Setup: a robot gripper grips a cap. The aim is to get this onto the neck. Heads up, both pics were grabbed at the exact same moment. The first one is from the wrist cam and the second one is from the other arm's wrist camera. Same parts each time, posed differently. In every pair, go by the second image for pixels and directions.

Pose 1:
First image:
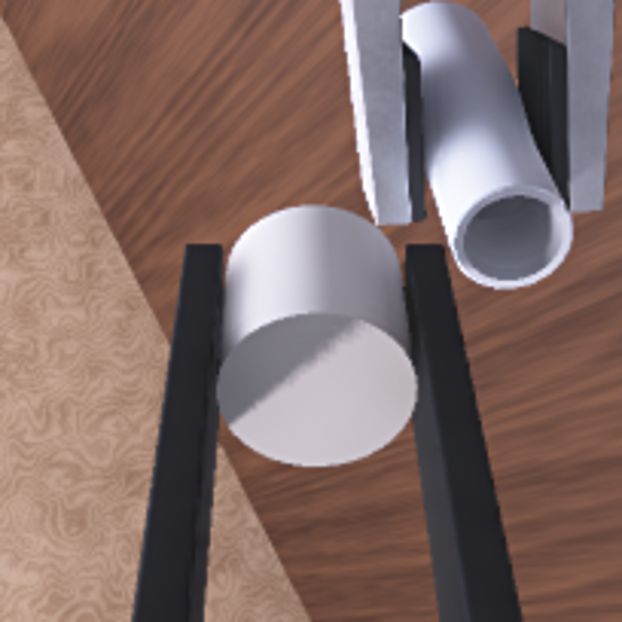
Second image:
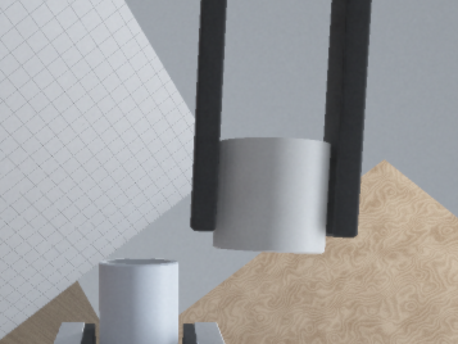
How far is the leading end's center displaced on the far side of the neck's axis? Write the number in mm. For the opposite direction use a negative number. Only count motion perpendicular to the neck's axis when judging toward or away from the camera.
4

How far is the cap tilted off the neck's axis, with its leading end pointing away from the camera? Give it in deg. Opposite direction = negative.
-2

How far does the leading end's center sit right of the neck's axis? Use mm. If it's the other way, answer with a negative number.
22

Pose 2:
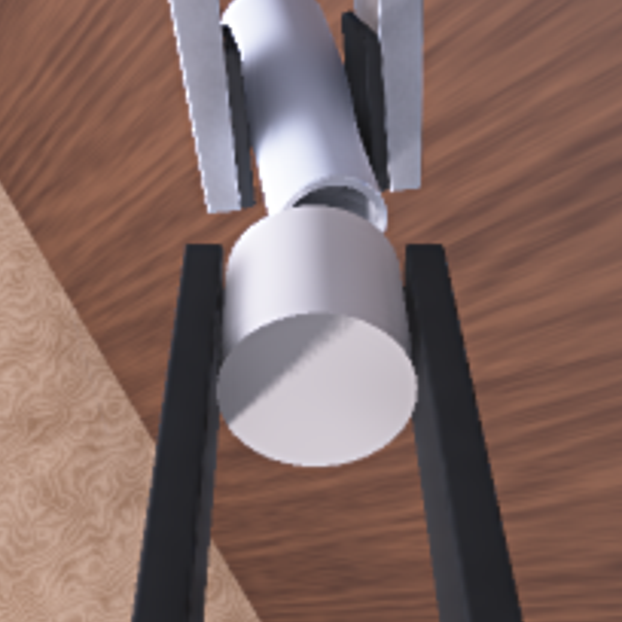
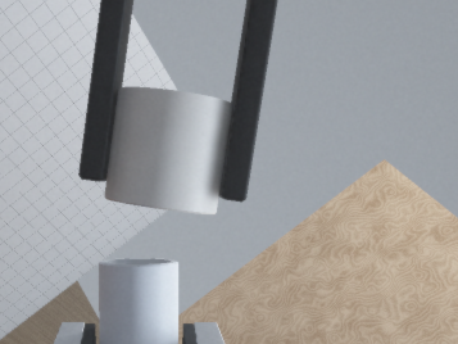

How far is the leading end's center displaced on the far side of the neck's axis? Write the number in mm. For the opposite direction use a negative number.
0

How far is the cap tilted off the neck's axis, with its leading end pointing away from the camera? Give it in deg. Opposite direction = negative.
2

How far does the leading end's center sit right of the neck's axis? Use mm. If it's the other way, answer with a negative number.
4

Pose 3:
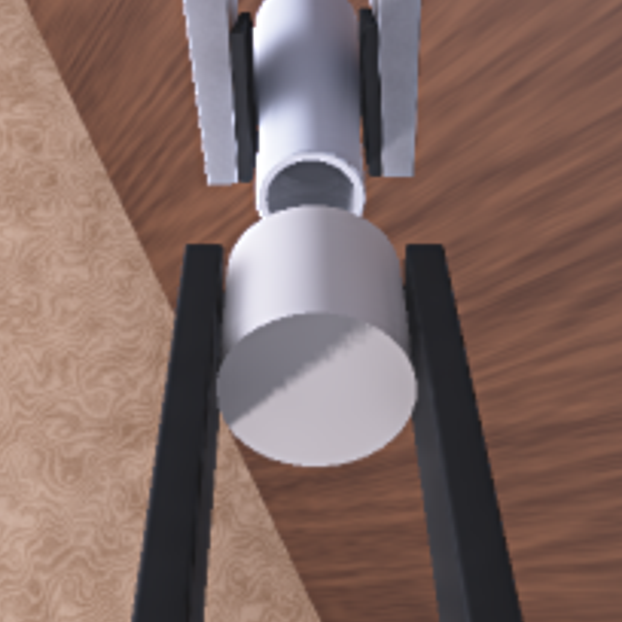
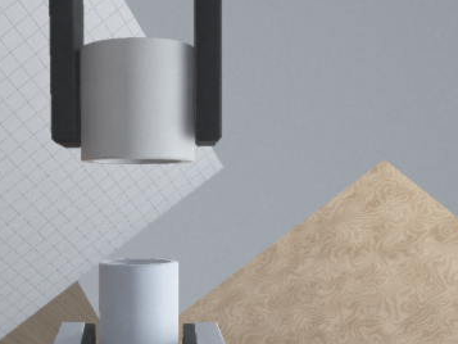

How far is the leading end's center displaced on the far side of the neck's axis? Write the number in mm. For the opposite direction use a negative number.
-1

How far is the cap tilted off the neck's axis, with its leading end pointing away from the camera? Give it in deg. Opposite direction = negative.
0

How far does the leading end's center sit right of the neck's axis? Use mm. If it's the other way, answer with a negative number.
0

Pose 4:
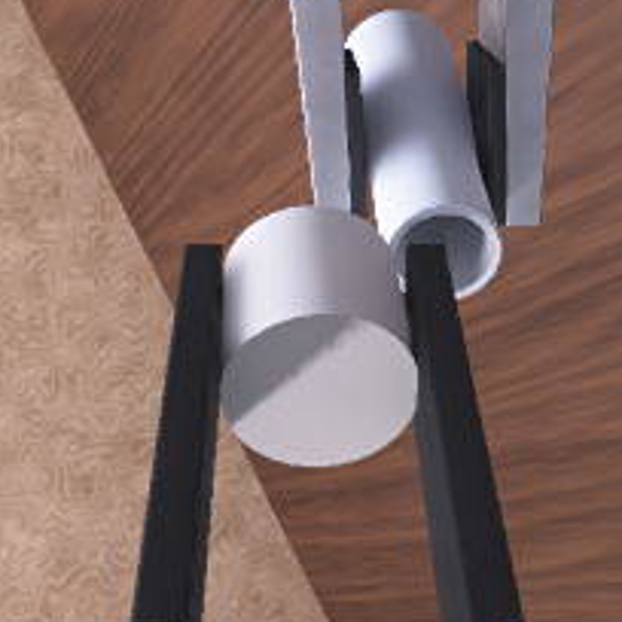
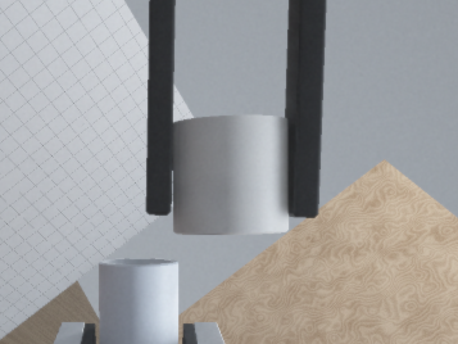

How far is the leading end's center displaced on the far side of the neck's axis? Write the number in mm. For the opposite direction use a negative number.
-1

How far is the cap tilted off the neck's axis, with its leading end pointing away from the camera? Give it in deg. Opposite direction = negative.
0

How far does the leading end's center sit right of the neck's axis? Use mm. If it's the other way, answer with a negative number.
16
